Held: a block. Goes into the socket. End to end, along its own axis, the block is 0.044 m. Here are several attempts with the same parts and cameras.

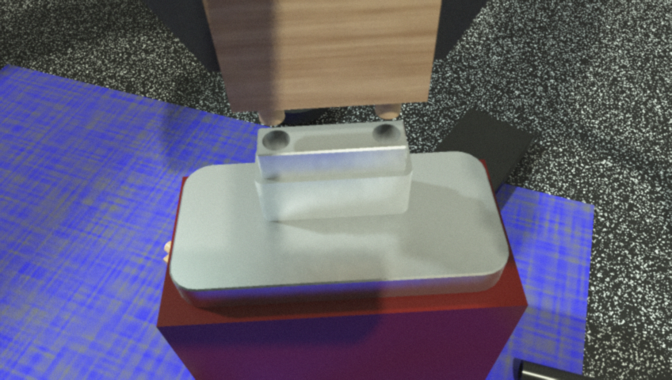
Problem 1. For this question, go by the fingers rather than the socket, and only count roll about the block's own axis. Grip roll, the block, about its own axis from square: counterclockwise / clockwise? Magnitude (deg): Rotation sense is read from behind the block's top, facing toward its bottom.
0°
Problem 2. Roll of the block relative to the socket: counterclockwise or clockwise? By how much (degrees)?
0°
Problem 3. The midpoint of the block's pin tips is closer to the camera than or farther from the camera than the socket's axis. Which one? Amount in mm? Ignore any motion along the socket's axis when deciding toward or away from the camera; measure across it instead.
0.0 mm
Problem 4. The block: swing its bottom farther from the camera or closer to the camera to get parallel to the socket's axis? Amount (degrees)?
0°
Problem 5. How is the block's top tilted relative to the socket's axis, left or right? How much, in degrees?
0°
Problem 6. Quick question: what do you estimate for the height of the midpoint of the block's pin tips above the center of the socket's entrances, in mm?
8.0 mm

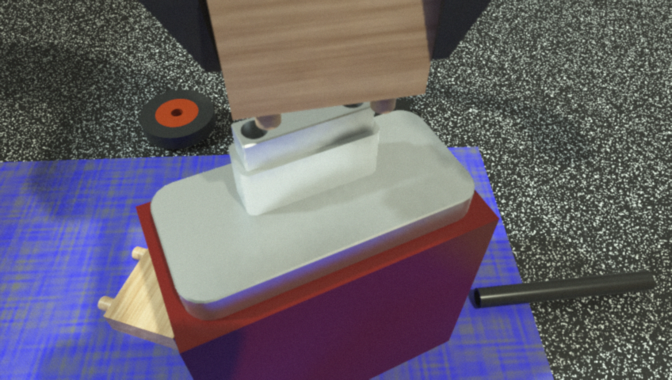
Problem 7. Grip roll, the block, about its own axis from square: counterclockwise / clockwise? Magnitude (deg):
Counterclockwise, 9°
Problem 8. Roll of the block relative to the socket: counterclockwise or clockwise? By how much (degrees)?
Clockwise, 14°
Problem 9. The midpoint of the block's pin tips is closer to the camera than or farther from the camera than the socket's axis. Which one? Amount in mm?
Closer, 9.7 mm
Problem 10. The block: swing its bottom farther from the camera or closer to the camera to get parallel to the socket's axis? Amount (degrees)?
Closer, 3°
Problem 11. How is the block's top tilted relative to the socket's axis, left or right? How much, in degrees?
0°
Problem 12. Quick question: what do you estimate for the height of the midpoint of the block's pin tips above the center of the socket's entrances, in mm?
8.2 mm

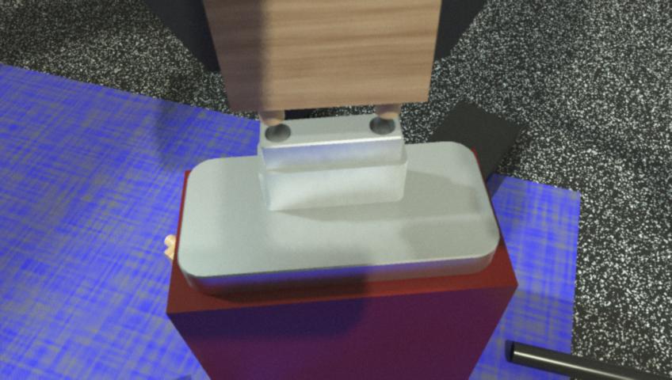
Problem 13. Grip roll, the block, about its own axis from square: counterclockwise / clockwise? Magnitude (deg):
0°
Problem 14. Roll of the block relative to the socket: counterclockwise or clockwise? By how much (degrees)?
Clockwise, 1°
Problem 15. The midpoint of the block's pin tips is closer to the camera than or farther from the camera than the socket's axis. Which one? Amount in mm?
Closer, 6.8 mm
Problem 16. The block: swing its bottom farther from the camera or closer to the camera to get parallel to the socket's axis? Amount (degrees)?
Farther, 1°
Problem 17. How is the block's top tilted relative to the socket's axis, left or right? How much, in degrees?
0°
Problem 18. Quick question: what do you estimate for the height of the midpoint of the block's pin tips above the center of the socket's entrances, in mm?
12.0 mm

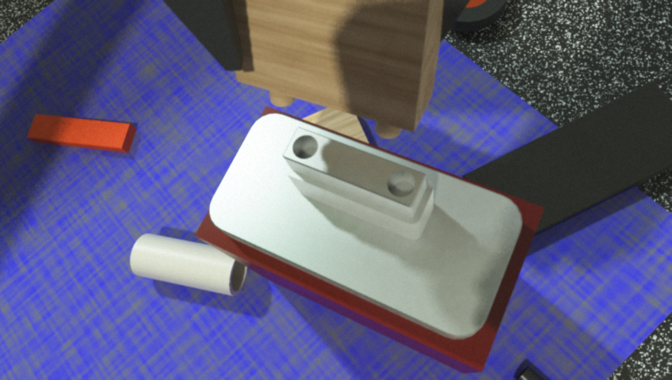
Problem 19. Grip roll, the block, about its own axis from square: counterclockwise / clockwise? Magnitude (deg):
Clockwise, 27°
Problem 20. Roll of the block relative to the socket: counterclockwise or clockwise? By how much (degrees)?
Counterclockwise, 3°
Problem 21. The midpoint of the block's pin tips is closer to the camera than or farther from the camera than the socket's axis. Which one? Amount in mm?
Farther, 8.4 mm
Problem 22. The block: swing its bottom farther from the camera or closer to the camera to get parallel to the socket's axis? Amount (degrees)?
Farther, 16°
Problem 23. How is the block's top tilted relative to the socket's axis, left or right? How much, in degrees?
Right, 13°
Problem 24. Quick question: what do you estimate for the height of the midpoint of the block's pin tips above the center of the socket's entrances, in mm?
14.6 mm

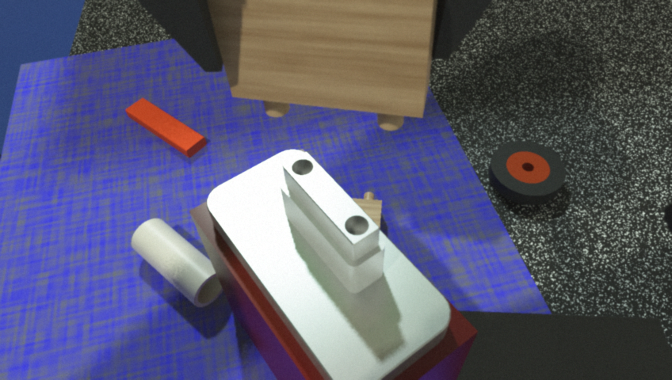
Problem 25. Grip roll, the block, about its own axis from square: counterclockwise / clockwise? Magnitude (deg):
Clockwise, 16°
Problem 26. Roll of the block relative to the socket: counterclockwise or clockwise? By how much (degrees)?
Counterclockwise, 41°
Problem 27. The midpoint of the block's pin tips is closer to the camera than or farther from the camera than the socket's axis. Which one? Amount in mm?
Closer, 4.7 mm
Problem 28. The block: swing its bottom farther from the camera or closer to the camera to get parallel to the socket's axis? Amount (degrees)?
Farther, 2°
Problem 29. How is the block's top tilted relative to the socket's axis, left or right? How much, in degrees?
Left, 1°
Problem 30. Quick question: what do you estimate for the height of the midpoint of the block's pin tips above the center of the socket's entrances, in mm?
38.6 mm

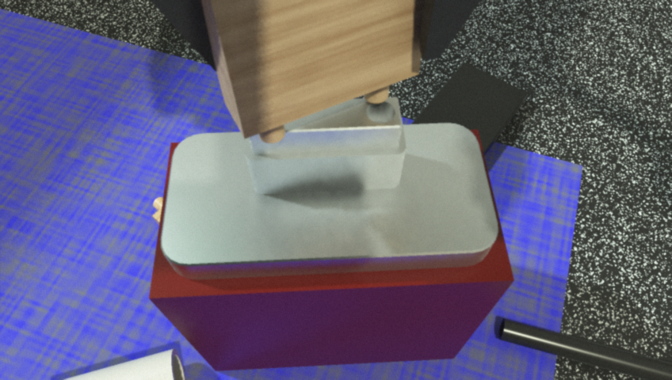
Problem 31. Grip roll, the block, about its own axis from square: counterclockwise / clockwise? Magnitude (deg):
Counterclockwise, 24°
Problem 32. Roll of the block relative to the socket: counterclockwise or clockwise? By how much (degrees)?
Counterclockwise, 24°
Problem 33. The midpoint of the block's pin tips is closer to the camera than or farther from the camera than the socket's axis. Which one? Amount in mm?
Closer, 2.2 mm
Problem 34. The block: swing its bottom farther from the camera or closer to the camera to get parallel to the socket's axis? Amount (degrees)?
Farther, 7°
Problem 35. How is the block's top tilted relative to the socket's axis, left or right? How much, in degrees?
Left, 1°
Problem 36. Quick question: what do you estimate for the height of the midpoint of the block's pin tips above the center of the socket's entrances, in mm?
2.1 mm

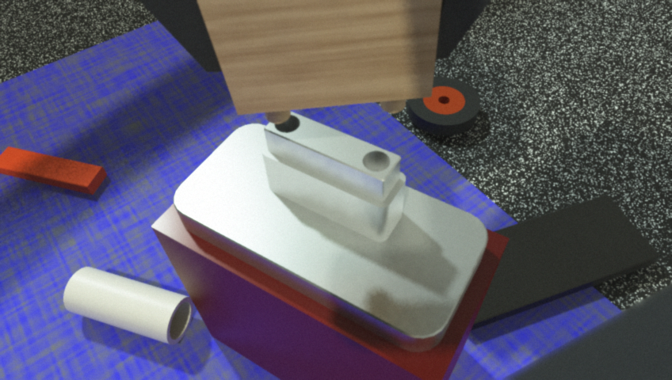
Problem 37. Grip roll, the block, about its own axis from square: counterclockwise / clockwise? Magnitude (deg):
0°
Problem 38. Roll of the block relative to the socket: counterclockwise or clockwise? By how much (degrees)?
Counterclockwise, 34°
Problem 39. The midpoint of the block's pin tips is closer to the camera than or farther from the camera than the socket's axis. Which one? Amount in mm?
Closer, 2.8 mm
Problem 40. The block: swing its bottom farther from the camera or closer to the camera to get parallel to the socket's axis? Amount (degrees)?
Closer, 5°
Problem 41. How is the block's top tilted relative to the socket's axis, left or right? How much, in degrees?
Left, 3°
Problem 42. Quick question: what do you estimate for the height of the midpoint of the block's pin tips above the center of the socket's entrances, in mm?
14.5 mm

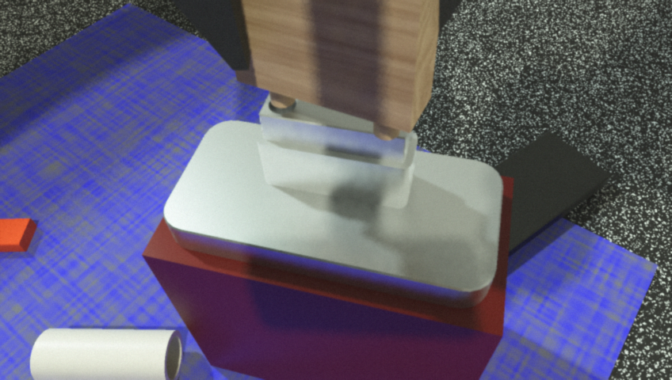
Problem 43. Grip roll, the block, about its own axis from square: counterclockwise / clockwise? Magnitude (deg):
Clockwise, 29°
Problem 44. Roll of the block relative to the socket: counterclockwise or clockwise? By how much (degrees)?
Clockwise, 12°
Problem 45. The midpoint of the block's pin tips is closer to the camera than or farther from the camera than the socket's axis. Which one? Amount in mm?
Closer, 4.1 mm
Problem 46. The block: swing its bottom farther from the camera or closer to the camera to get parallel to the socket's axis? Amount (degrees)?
Farther, 2°
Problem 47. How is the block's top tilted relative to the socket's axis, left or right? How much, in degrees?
Left, 1°
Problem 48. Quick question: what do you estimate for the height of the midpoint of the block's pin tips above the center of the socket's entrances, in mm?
2.6 mm
